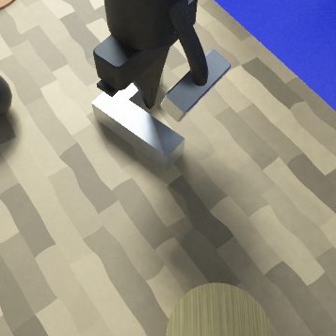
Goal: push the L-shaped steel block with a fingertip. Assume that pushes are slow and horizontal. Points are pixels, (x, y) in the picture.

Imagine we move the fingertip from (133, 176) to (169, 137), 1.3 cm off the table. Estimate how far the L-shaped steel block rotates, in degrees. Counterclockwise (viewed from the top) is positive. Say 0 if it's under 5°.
25
